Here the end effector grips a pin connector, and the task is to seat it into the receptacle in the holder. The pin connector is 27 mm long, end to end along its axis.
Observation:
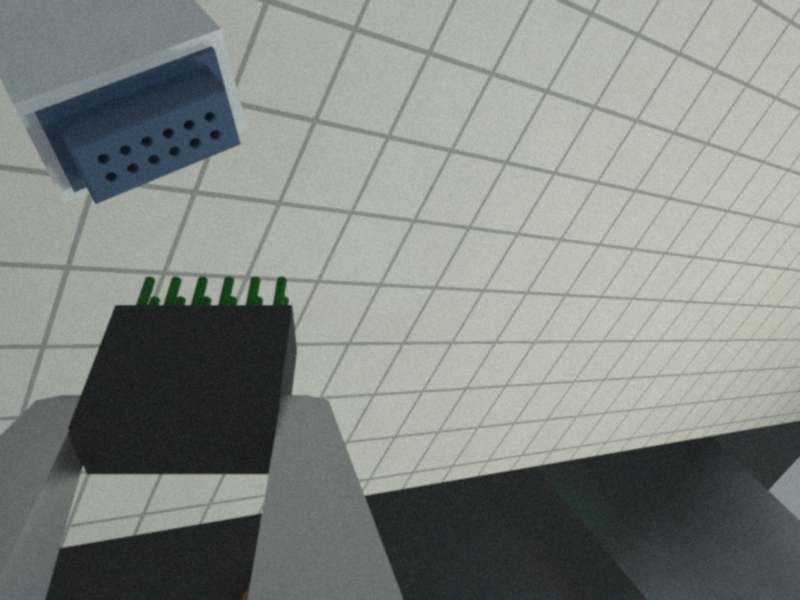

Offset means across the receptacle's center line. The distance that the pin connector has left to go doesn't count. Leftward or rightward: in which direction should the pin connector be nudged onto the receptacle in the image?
Rightward

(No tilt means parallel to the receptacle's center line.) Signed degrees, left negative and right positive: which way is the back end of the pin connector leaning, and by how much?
-28°

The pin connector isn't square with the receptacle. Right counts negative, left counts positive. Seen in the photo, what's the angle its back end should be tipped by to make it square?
-28°

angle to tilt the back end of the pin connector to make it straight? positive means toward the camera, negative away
-14°

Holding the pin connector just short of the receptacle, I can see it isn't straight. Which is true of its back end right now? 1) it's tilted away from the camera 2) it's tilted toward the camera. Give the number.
2

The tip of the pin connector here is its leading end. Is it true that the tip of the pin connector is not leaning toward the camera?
Yes

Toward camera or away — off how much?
2.1 mm away from the camera.

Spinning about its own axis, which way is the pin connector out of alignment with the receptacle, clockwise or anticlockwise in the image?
It's out clockwise.
